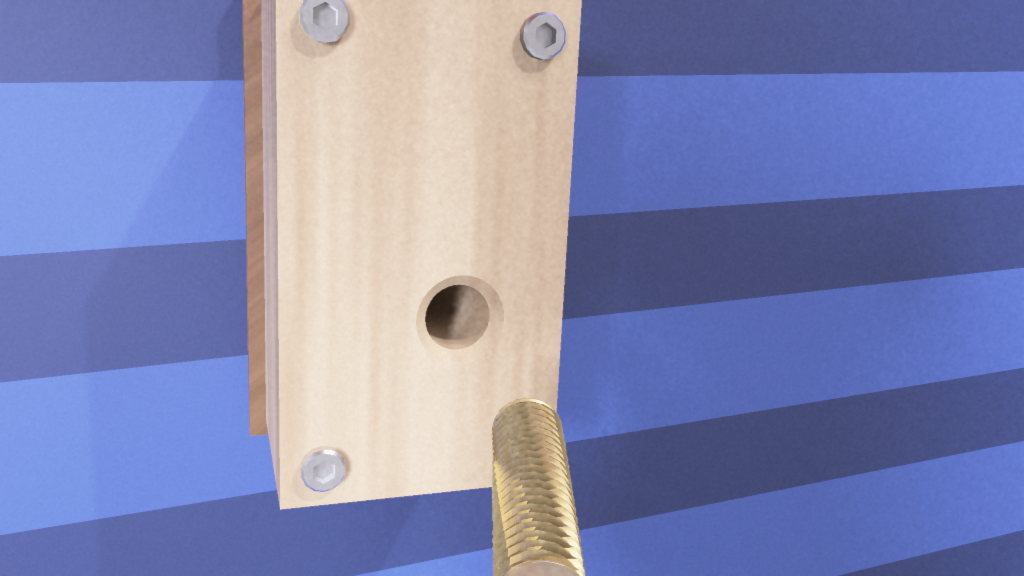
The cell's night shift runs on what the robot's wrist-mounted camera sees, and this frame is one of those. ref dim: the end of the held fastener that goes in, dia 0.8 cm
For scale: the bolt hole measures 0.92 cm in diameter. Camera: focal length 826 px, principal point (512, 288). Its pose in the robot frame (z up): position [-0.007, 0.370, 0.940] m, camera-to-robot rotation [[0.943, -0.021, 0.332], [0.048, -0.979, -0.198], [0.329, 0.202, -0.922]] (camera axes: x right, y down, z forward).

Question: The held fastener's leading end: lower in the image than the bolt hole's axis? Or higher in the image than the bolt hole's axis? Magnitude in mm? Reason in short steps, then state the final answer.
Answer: Tip at (526, 426), bolt hole at (460, 320)
Gap along the axis ≈ 23.2 mm
Pushed straight in, it lands at (468, 367)
Its miss has a component of 47.7 px toward the bottom of the picture
Scale that way ≈ 7.01 px/mm
Offset = 47.7 / 7.01 = 6.8 mm
So: Lower, 6.8 mm
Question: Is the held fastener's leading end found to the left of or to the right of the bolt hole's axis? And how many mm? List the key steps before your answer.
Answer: Tip at (526, 426), bolt hole at (460, 320)
Gap along the axis ≈ 23.2 mm
Pushed straight in, it lands at (468, 367)
Its miss has a component of 7.5 px to the right
Scale that way ≈ 7.04 px/mm
Offset = 7.5 / 7.04 = 1.1 mm
So: Right, 1.1 mm
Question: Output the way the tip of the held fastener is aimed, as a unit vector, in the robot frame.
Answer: [0.29, 0.17, -0.94]
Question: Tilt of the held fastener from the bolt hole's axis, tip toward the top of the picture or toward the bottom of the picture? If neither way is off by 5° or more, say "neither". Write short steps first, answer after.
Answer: Tip at (526, 426)
20 mm back along its center line: (536, 541)
If it were straight, that would be at (603, 506)
The difference has a component of 30.8 px toward the bottom of the picture
At about 10.16 px/mm, that's 30.8 / 10.16 = 3.0 mm
Its rear end leans asin(3.0 / 20) = 9° that way, so its tip points toward the top of the picture
So: Up
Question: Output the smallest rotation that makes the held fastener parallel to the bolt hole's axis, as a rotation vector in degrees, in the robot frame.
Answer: [-10, 17, 0]
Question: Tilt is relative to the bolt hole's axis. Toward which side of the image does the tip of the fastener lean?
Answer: Right
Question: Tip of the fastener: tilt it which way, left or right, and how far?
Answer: 17° to the left
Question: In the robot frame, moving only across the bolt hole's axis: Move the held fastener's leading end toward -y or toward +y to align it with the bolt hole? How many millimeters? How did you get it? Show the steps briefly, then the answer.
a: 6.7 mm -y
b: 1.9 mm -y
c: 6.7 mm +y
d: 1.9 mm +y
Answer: Move to the right ≈ -1.1 mm, along [1.00, 0.05, 0.00]
Move toward the bottom of the picture ≈ -6.8 mm, along [0.05, -1.00, 0.00]
y: -1.1 × 0.05 + -6.8 × -1.0 = 6.7 mm
So: c
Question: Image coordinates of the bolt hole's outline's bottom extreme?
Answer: (461, 352)
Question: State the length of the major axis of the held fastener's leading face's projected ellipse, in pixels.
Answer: 68 px
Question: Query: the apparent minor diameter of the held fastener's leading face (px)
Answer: 59 px
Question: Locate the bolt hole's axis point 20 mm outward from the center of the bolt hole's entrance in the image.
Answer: (508, 361)
